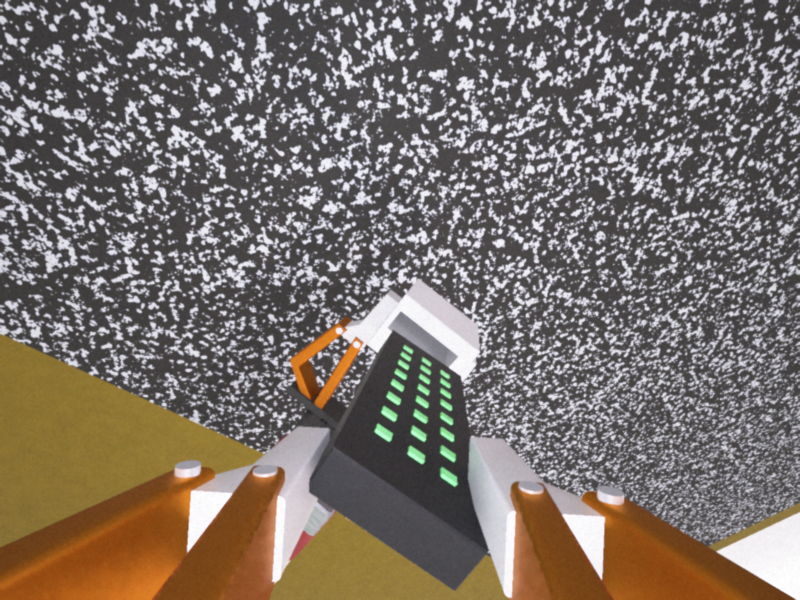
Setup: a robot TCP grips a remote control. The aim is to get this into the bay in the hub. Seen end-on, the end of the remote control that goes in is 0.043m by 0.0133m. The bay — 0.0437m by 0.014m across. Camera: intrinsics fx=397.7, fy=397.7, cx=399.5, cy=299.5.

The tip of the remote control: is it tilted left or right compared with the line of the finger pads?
right
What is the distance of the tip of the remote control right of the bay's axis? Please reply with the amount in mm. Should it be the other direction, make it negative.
2.4
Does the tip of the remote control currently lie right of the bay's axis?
yes
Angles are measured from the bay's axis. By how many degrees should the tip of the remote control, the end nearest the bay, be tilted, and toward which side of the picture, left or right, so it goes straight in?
3° to the right
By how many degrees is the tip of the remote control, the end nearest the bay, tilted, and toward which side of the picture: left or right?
3° to the left
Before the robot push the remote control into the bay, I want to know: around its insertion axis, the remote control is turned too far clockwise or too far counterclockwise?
Too far counterclockwise
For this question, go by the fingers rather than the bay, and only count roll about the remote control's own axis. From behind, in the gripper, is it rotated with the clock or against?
with
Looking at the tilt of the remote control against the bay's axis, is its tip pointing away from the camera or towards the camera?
away
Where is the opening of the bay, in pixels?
(422, 342)
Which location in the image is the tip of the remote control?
(420, 362)
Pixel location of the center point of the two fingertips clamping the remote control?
(398, 459)
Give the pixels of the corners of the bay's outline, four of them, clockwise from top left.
(400, 310), (458, 356), (444, 373), (386, 328)
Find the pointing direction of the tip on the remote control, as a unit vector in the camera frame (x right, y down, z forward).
[0.10, -0.15, 0.98]
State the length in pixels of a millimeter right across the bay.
1.7
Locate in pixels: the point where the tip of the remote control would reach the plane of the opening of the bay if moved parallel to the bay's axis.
(425, 344)
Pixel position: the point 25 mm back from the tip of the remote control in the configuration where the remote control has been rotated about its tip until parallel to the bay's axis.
(413, 382)
